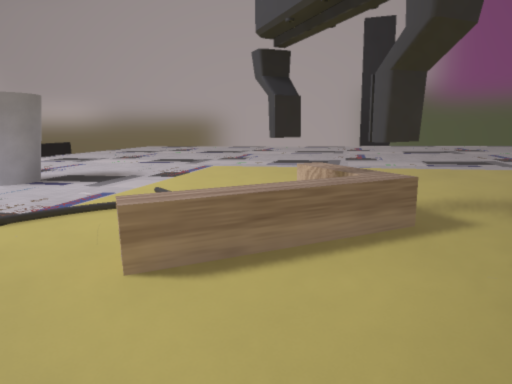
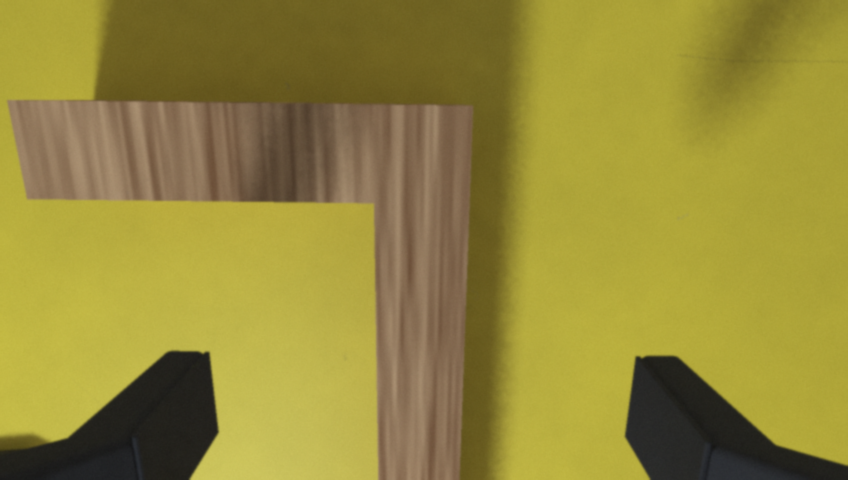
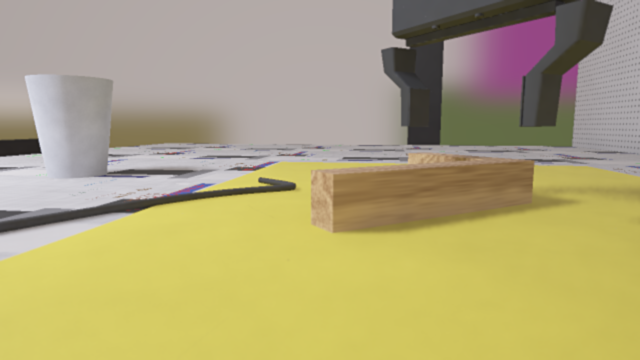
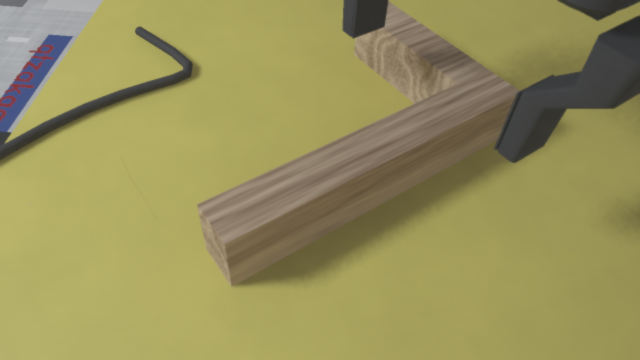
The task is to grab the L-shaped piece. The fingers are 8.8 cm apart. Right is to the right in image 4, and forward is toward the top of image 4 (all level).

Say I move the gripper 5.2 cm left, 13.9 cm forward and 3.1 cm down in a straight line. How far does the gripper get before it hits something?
About 11.8 cm
